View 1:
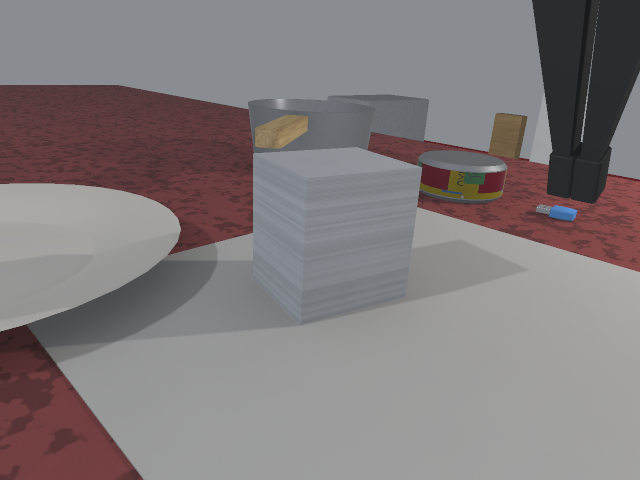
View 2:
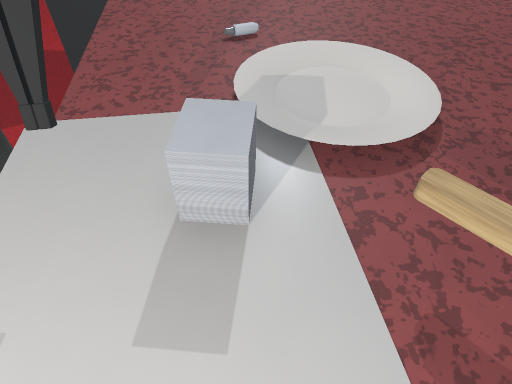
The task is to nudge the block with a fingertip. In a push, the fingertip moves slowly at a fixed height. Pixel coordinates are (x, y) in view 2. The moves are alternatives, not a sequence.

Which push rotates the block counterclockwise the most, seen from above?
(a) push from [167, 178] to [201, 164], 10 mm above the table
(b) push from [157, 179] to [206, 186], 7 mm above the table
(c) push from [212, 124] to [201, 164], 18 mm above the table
(c)

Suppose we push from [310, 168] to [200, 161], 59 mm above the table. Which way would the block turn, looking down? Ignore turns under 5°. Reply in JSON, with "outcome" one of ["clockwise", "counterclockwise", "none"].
{"outcome": "clockwise"}

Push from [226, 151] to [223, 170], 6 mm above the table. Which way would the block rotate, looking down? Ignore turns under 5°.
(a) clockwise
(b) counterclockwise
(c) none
c
